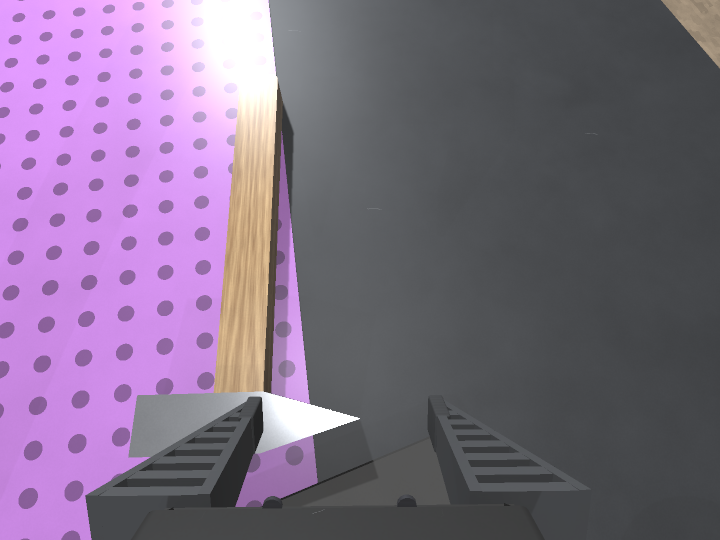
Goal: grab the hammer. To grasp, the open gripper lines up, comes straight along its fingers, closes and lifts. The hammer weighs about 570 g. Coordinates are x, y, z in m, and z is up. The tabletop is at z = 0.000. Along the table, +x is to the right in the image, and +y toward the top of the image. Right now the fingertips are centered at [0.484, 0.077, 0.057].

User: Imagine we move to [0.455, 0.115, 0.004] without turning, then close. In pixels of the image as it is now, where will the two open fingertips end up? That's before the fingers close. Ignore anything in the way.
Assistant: [236, 343] and [357, 342]

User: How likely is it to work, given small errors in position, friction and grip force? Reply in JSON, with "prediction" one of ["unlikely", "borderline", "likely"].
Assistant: {"prediction": "unlikely"}

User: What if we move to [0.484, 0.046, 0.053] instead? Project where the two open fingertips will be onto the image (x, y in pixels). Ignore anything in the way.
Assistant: [259, 496] and [430, 494]

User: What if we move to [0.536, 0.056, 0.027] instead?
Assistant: [386, 462] and [531, 461]
